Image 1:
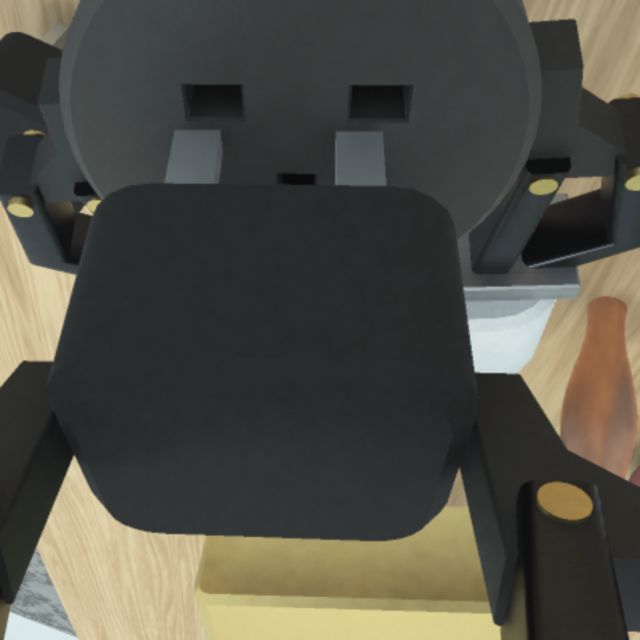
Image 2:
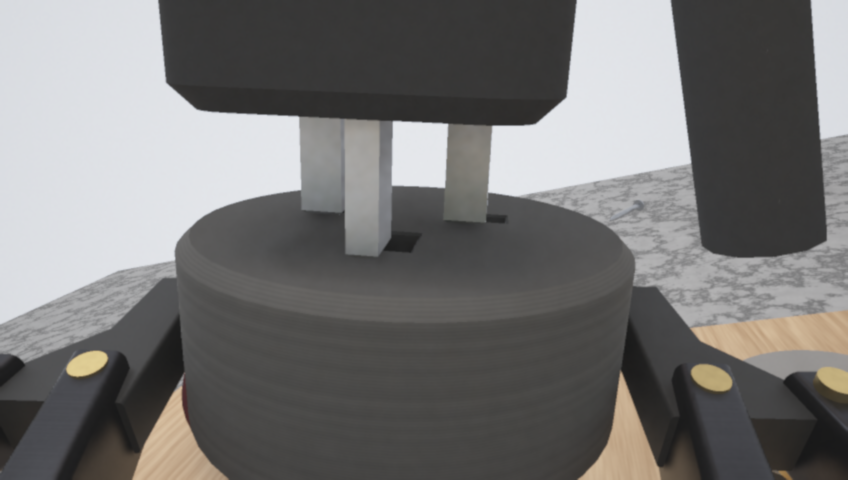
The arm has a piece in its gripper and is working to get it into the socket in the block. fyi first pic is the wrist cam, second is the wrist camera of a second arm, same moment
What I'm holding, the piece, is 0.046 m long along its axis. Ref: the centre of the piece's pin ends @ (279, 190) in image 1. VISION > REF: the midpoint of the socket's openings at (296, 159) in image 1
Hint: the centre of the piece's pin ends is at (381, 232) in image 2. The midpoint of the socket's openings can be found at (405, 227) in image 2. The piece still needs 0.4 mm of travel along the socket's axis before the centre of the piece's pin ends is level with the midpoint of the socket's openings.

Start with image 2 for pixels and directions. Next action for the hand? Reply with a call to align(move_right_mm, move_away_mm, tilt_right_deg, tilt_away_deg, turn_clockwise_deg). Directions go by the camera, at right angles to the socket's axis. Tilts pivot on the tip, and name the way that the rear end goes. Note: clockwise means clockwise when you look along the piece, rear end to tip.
align(3.4, 5.0, 0, 1, 0)
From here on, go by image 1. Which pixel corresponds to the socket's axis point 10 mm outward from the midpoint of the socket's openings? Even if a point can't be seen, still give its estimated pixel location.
(294, 207)
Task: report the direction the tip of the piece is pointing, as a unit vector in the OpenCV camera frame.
[0.05, -0.78, 0.62]
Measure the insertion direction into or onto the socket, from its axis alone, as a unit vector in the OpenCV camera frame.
[0.05, -0.77, 0.64]
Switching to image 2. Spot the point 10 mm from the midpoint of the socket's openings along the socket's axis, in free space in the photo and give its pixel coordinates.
(407, 159)
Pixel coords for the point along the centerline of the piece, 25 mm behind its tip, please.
(384, 42)
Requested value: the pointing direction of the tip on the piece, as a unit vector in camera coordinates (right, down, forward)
[-0.03, 0.96, 0.29]
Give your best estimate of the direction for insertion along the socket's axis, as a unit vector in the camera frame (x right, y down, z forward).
[-0.04, 0.96, 0.27]
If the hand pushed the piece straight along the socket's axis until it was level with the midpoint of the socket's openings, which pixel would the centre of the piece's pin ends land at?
(381, 235)
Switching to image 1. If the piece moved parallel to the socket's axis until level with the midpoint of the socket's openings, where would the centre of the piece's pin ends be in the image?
(279, 188)
